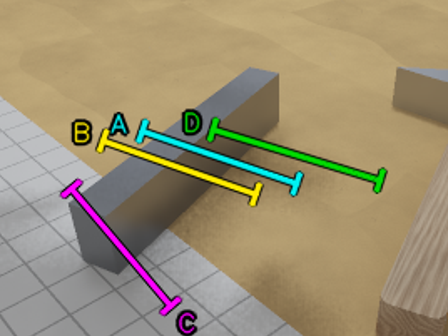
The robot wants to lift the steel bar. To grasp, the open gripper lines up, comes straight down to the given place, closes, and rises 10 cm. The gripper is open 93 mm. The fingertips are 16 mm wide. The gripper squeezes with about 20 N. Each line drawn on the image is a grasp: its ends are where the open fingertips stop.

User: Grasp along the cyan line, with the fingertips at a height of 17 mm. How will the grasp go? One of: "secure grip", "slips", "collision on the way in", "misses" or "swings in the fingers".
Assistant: secure grip
